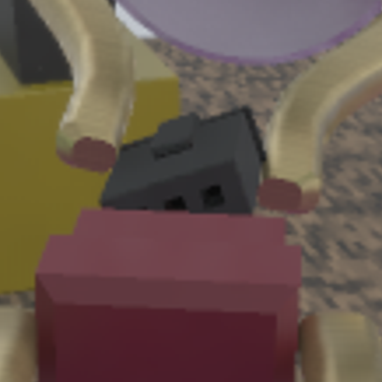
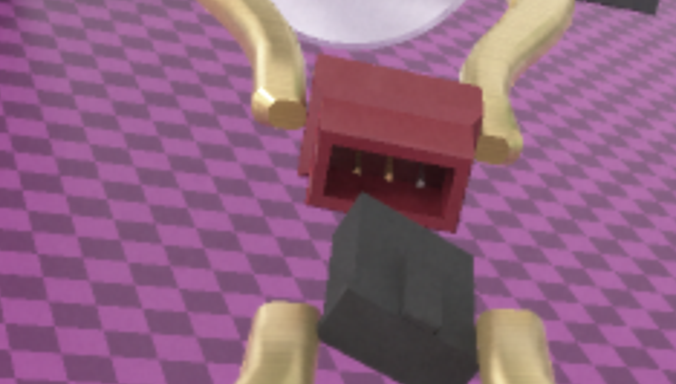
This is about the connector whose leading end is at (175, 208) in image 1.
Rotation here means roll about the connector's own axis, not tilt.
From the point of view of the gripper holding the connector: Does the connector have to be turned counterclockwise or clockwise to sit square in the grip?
counterclockwise

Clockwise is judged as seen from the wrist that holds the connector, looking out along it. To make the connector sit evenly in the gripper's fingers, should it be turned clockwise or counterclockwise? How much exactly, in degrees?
counterclockwise, 31°
